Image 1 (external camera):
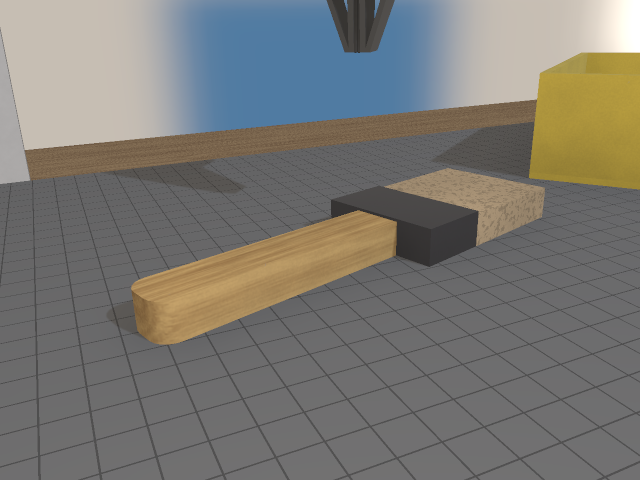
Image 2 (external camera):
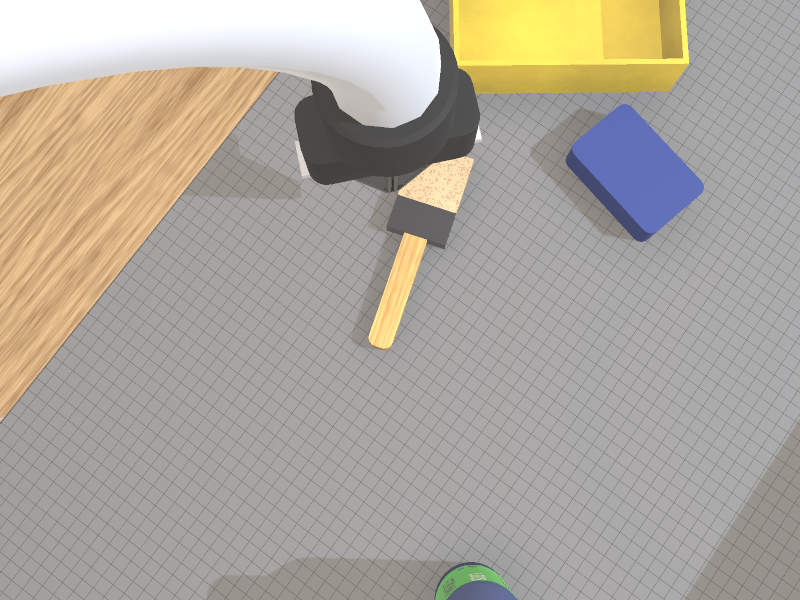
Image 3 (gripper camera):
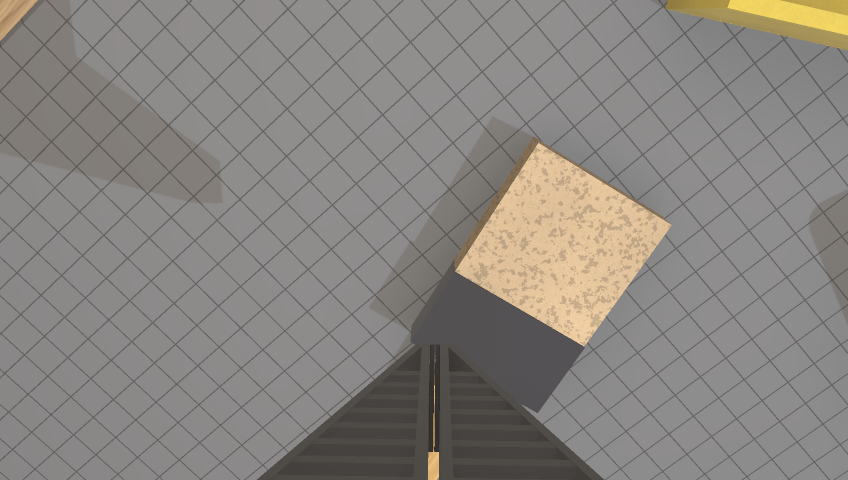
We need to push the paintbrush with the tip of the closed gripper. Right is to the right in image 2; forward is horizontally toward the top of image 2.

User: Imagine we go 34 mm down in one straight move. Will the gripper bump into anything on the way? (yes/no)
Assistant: no
